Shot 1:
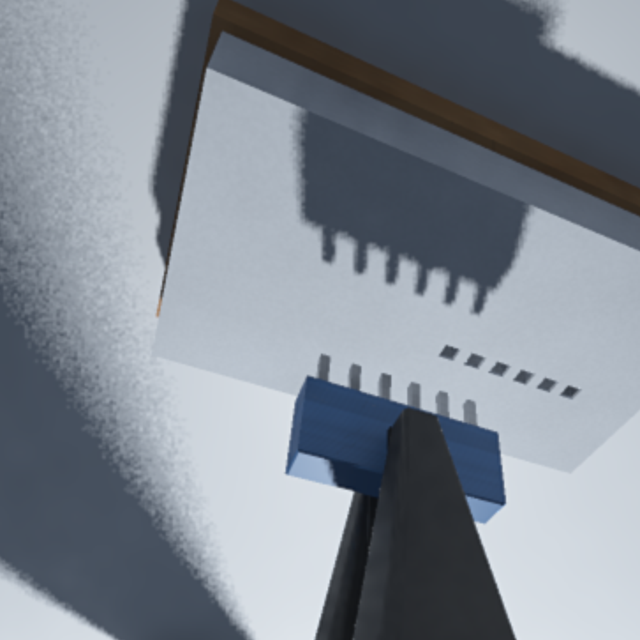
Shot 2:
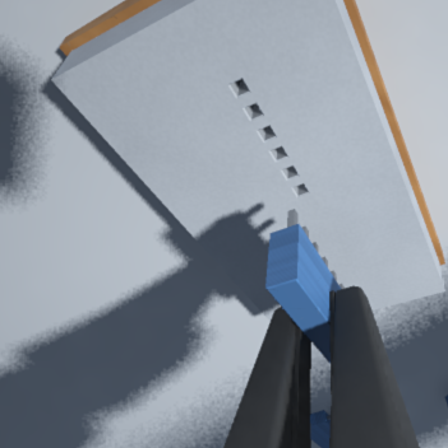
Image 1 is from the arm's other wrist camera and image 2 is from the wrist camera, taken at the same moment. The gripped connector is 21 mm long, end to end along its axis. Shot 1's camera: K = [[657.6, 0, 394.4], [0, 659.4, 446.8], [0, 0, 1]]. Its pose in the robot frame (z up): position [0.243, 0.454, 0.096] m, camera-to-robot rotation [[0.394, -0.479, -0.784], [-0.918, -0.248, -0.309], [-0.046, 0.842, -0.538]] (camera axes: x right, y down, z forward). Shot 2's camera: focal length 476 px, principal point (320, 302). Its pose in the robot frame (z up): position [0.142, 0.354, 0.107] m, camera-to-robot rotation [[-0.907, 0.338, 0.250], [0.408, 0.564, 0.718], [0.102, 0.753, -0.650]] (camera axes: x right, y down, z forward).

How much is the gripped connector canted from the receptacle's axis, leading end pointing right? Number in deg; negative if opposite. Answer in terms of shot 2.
0

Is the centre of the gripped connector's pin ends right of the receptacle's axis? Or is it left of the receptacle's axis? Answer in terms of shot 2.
right

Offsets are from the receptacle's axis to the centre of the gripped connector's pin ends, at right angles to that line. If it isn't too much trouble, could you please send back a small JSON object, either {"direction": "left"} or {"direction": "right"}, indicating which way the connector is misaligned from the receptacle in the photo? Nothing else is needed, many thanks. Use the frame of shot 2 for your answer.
{"direction": "right"}

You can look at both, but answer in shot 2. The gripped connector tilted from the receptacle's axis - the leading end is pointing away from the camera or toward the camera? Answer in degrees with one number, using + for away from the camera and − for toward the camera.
0

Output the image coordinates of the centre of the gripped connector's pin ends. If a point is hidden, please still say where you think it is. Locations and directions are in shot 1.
(399, 381)

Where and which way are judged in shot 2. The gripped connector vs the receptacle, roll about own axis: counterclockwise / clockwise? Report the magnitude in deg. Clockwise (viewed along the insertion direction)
0°

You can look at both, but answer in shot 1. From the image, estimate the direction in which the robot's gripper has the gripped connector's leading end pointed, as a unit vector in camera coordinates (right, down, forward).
[0.01, -0.78, 0.62]

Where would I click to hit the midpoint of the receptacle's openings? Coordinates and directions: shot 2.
(272, 144)

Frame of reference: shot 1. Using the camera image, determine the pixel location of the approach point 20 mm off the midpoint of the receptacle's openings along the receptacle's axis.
(525, 461)

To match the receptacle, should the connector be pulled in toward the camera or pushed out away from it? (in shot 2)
Pulled in

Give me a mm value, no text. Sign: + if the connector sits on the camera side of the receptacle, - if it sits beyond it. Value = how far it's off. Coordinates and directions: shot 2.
-20

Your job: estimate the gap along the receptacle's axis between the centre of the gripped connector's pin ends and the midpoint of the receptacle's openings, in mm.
11 mm

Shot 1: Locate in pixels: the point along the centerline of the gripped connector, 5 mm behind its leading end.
(399, 404)

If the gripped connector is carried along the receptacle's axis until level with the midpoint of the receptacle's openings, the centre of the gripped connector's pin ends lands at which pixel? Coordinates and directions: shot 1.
(399, 336)

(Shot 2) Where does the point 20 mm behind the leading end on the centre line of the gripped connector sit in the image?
(319, 326)

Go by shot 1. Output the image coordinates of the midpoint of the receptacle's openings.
(511, 373)

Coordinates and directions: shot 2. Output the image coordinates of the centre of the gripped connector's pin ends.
(318, 252)

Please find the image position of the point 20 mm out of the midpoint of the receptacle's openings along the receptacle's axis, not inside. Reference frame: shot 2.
(265, 210)

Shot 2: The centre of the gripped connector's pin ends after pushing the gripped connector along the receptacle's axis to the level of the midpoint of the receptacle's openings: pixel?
(318, 220)
